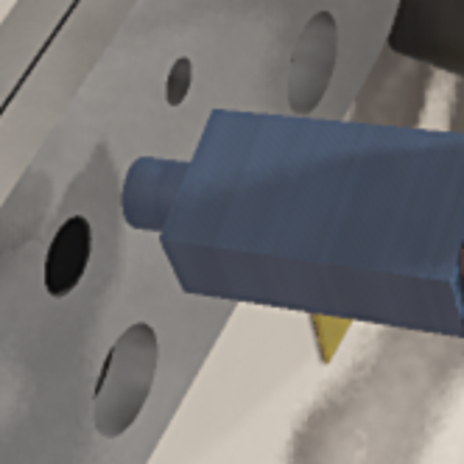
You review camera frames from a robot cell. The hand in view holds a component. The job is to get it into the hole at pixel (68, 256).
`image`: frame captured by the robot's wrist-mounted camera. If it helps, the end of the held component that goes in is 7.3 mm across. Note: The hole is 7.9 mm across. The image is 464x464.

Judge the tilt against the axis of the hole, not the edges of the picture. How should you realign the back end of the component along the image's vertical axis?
Tilt it down
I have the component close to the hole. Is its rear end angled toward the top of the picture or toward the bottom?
Top
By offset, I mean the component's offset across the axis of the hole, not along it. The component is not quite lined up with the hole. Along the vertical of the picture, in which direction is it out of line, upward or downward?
Upward
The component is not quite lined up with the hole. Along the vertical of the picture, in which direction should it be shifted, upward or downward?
Downward
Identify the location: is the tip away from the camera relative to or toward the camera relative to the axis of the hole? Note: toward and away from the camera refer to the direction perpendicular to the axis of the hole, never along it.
toward
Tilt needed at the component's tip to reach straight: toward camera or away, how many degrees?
Away, 2°
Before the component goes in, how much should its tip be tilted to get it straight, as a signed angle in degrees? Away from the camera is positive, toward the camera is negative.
+2°
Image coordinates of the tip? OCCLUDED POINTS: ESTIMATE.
x=137, y=192
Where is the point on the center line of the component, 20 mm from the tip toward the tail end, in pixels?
x=327, y=216
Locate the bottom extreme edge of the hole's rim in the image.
x=56, y=293
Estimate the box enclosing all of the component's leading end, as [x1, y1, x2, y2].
[121, 155, 153, 228]
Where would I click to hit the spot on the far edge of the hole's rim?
x=86, y=261
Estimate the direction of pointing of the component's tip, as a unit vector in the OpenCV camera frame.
[-0.91, -0.11, 0.40]
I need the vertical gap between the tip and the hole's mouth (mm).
6.4 mm
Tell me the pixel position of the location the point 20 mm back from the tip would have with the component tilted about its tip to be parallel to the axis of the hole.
x=317, y=246
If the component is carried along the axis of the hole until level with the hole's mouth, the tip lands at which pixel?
x=83, y=175
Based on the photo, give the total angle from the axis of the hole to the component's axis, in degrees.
9°
